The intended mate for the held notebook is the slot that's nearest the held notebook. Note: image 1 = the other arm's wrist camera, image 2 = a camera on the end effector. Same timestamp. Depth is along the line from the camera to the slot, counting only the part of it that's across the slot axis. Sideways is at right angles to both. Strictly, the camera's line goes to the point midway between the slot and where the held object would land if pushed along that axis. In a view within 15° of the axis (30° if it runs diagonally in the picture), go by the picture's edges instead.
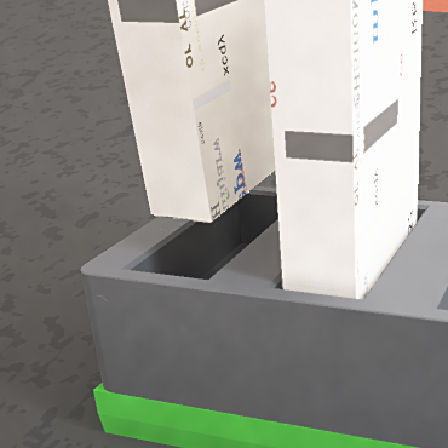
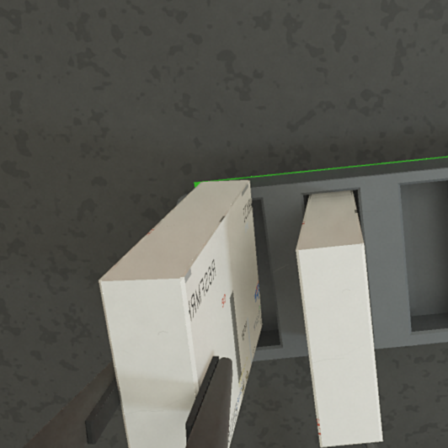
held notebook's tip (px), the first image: (236, 178)
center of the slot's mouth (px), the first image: (223, 227)
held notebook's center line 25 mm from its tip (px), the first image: (227, 112)
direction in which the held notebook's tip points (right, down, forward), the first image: [0.06, 0.85, 0.53]
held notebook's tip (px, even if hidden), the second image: (233, 255)
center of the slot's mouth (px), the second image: (244, 277)
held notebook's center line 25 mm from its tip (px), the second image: (223, 273)
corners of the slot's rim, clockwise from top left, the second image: (206, 205), (260, 199), (280, 346), (228, 351)
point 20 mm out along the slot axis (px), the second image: (238, 290)
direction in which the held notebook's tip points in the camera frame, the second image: [-0.01, -0.30, 0.96]
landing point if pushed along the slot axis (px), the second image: (237, 248)
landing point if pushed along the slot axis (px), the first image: (239, 212)

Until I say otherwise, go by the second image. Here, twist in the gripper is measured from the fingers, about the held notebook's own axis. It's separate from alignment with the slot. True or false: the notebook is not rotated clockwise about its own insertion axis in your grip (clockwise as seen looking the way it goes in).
True

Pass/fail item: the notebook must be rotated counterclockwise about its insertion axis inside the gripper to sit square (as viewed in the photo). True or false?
False

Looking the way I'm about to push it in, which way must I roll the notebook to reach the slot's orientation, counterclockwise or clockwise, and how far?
Counterclockwise, 4°.

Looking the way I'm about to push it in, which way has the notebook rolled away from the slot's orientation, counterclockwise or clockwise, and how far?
Clockwise, 4°.

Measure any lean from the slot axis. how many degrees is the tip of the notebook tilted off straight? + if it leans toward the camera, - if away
+4°

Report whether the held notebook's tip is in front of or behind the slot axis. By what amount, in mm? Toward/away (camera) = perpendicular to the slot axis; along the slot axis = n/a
13 mm in front
